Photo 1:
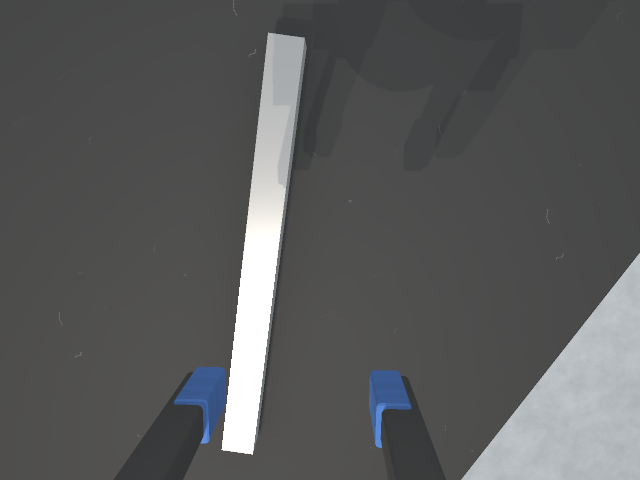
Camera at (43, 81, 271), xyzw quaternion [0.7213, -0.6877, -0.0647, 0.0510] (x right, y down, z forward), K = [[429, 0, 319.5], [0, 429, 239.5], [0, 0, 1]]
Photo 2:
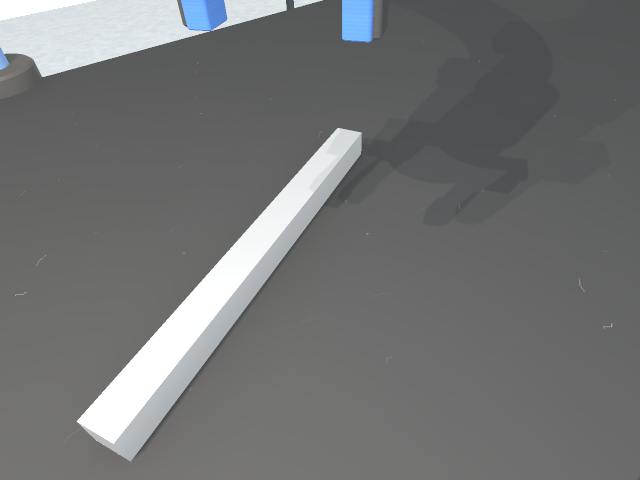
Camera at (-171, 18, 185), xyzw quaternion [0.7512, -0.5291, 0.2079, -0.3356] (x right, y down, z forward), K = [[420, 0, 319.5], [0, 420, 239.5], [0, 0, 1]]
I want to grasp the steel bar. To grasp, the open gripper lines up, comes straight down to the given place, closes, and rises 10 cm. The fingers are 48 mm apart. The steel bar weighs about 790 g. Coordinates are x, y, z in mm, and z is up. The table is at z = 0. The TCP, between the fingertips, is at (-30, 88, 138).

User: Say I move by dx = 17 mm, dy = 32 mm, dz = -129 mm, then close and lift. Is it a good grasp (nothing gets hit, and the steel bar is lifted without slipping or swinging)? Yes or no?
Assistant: Yes
